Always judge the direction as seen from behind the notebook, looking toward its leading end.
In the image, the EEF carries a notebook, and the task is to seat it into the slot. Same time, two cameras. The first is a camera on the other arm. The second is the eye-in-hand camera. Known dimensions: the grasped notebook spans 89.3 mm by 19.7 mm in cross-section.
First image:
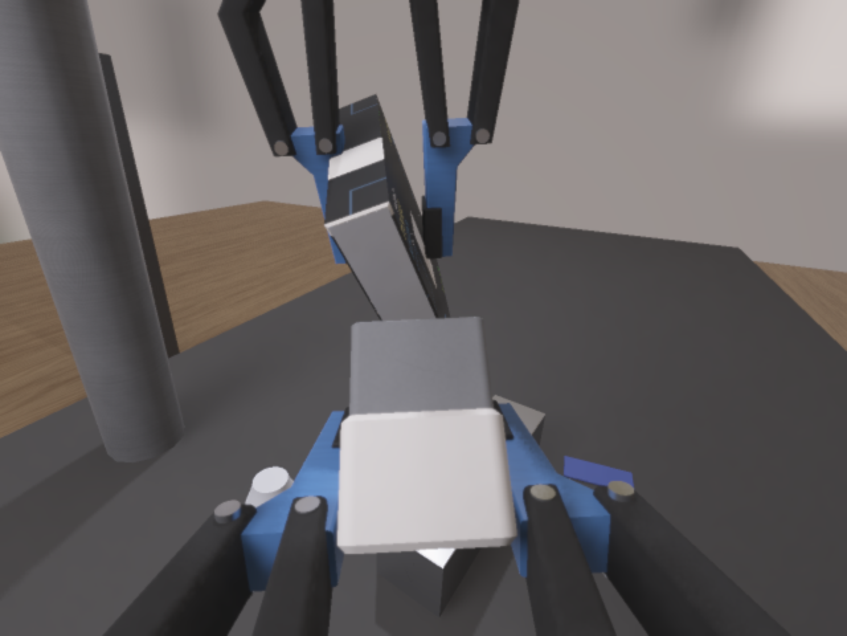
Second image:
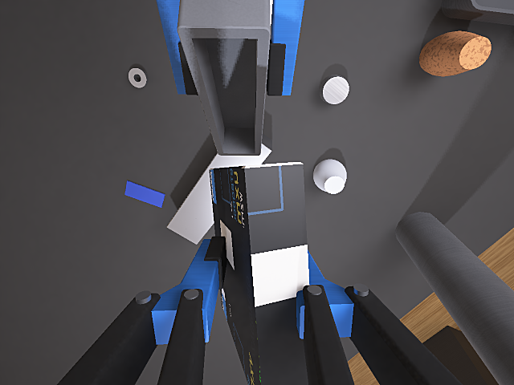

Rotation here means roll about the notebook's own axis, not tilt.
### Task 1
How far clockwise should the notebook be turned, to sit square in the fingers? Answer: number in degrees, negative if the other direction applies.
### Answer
-16
